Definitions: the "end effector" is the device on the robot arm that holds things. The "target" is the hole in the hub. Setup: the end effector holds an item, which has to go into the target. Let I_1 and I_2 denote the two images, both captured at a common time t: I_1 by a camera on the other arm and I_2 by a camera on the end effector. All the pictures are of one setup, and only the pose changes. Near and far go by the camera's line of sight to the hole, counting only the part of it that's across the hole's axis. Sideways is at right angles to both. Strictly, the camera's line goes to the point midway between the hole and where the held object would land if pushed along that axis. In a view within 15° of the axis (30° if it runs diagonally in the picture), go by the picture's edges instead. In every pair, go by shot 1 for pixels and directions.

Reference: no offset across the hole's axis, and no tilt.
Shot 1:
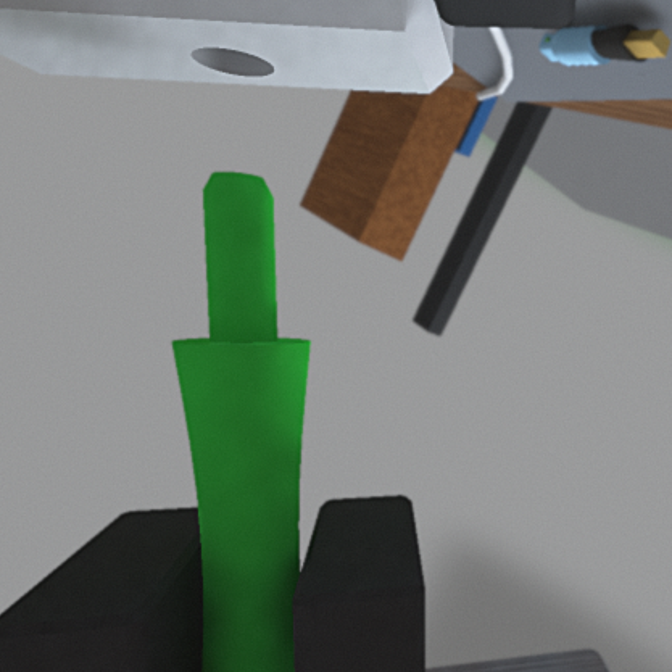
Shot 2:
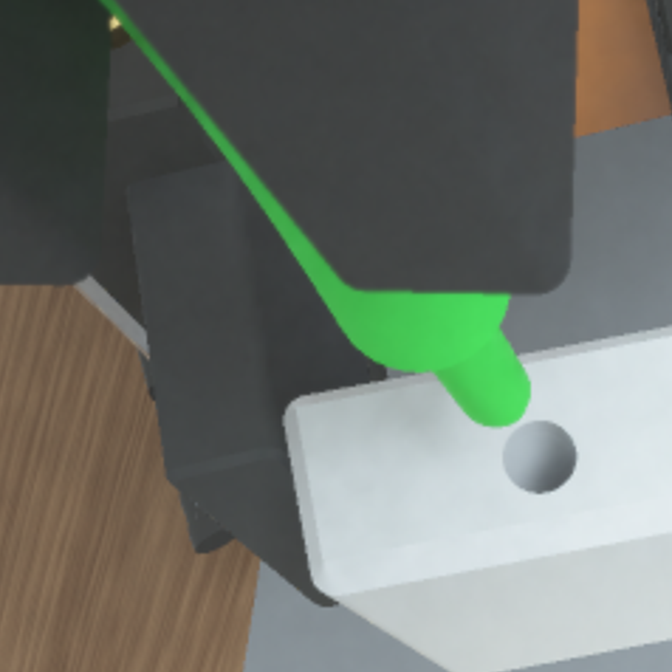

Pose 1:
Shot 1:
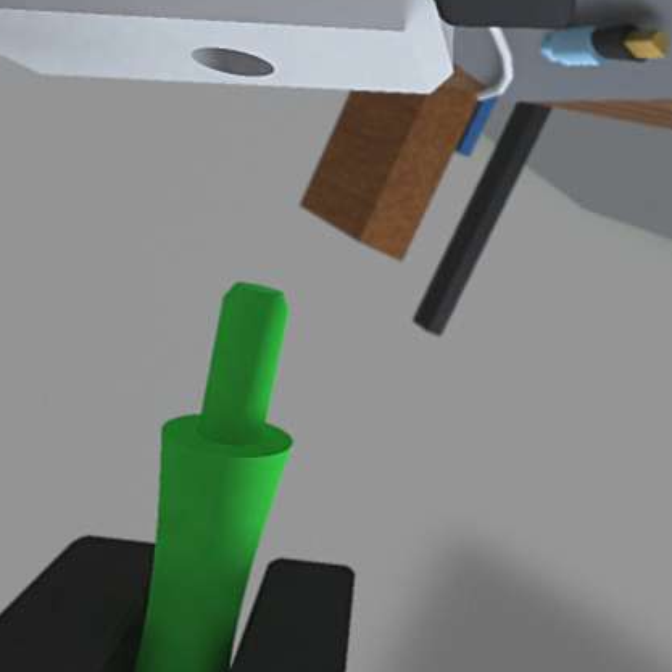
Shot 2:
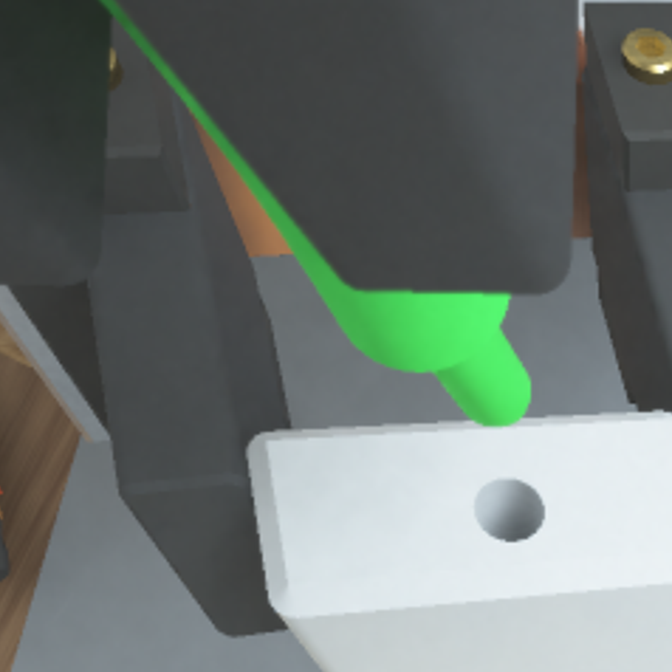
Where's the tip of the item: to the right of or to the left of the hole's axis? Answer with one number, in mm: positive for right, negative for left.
+1.3
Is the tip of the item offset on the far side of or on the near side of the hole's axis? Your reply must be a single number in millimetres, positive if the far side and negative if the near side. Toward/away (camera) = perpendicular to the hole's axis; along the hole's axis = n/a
+0.7
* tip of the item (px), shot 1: (259, 288)
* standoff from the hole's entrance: 17.3 mm
